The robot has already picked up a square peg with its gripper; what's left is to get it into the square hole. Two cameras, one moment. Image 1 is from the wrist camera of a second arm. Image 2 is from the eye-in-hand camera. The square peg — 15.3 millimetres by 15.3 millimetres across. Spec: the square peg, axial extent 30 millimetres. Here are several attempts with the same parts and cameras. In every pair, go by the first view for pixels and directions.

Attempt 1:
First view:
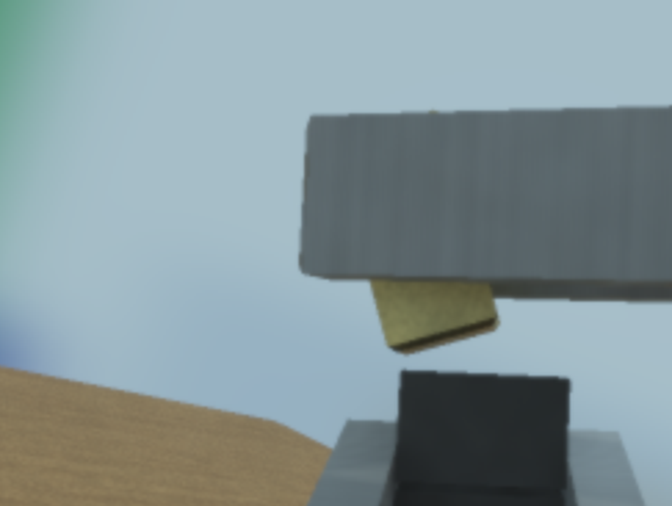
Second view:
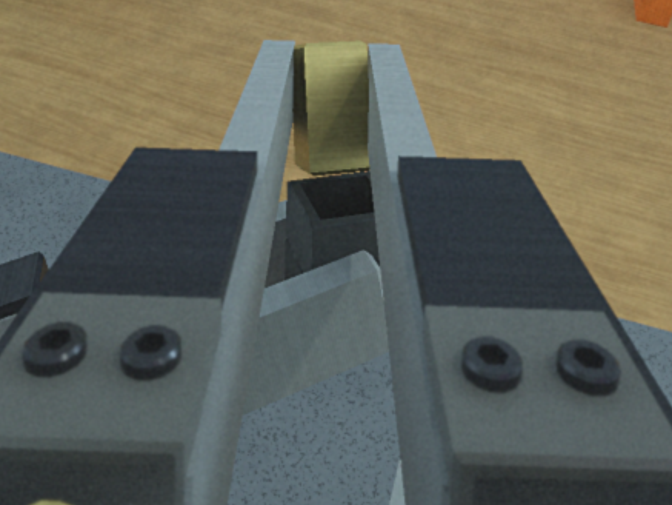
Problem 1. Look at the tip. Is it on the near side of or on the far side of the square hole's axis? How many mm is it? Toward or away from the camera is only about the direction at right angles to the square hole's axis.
Near side, 1 mm
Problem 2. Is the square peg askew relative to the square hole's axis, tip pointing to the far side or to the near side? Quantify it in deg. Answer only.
Near side, 1 degree
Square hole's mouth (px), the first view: (485, 374)
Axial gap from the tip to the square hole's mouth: 4 mm

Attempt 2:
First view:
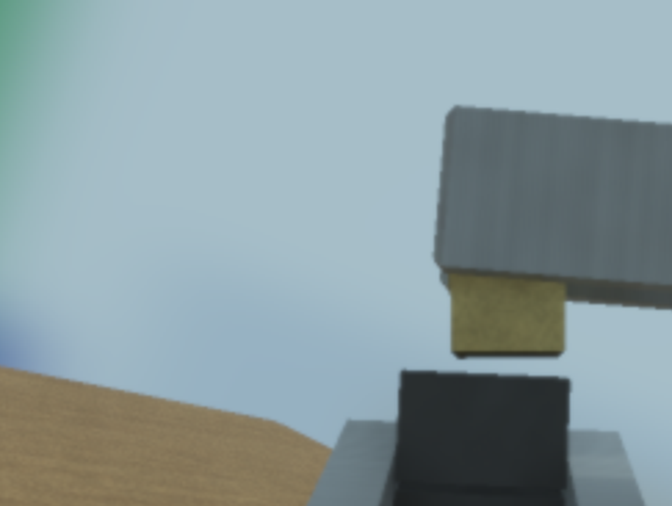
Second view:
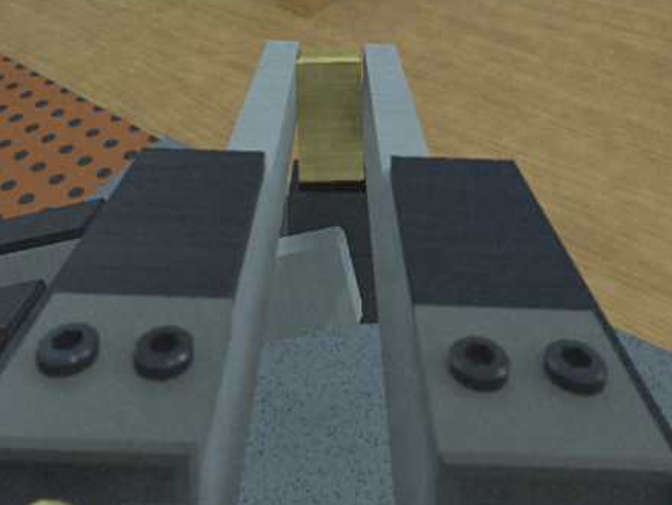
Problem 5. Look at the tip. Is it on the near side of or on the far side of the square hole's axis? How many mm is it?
Near side, 1 mm
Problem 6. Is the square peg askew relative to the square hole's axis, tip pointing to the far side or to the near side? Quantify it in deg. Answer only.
Far side, 2 degrees
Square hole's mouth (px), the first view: (485, 374)
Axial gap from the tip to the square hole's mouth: 2 mm

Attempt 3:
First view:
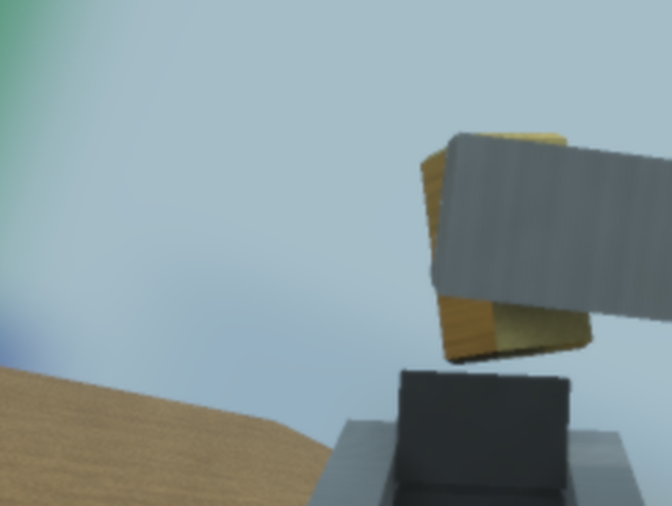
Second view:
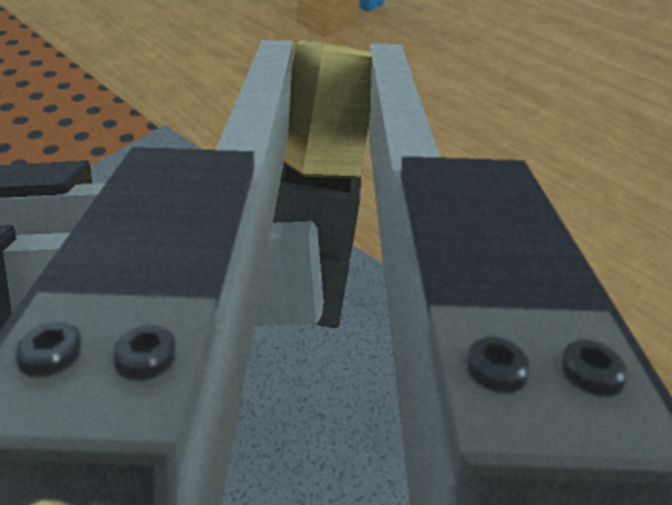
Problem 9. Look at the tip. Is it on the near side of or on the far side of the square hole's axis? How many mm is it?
0 mm
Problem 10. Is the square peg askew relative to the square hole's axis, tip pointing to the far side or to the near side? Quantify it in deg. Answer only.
0 degrees
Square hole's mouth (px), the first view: (485, 374)
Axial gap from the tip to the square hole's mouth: 3 mm

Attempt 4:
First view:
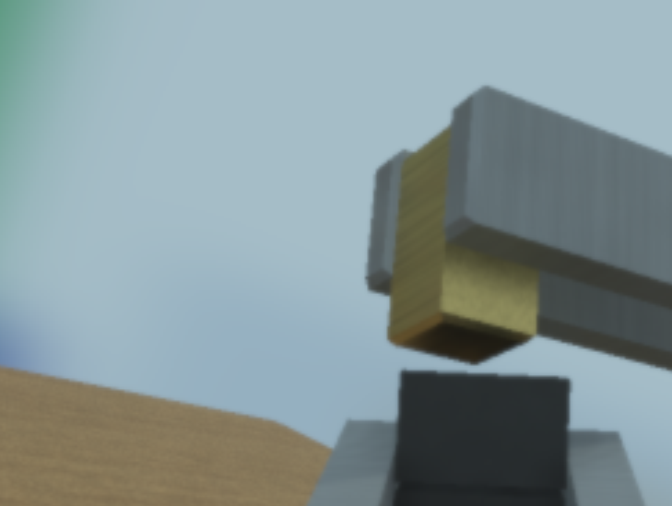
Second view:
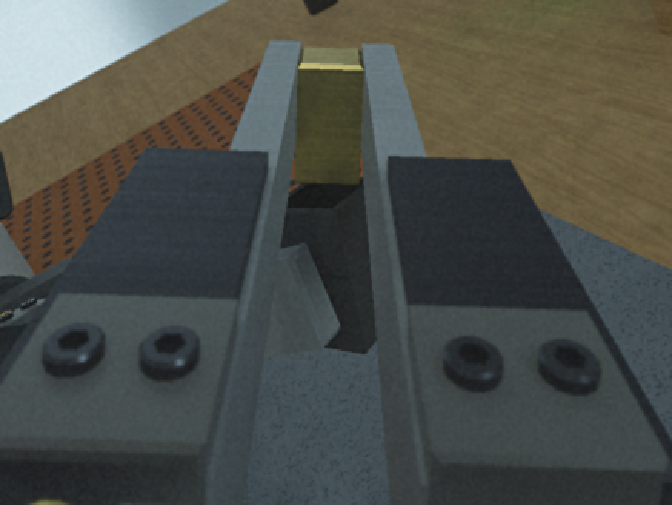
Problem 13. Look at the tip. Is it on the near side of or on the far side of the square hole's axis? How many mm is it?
0 mm
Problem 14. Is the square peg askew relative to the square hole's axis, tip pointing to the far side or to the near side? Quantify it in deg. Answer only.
Near side, 17 degrees
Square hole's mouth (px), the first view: (485, 374)
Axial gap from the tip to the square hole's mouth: 4 mm
